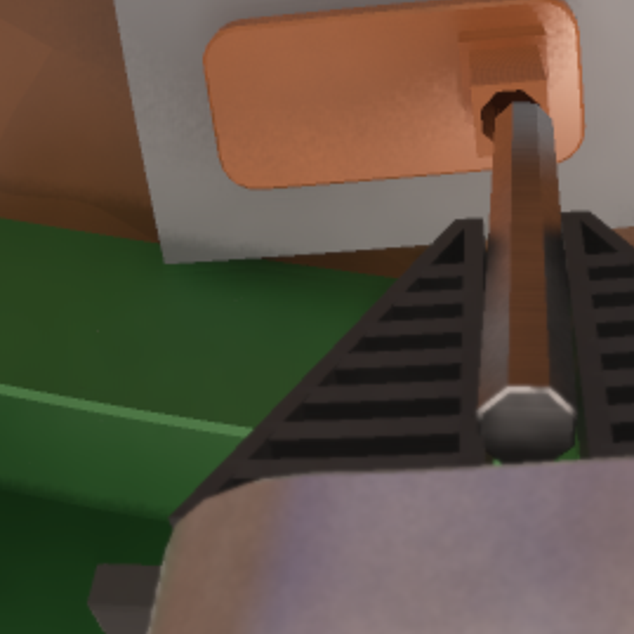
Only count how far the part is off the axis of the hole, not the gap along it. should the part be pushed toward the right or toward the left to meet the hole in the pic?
toward the left

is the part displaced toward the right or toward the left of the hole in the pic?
toward the right

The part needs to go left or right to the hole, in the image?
Left

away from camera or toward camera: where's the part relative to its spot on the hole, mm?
toward camera, 3.1 mm

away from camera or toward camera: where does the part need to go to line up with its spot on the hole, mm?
away from camera, 3.1 mm

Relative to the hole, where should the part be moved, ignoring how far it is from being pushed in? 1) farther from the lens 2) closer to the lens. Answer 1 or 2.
1

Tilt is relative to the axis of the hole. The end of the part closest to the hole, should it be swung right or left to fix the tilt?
It should be swung left.

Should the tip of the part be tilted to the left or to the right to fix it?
The tip should be tilted to the left.

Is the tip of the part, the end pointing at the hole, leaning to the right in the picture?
Yes
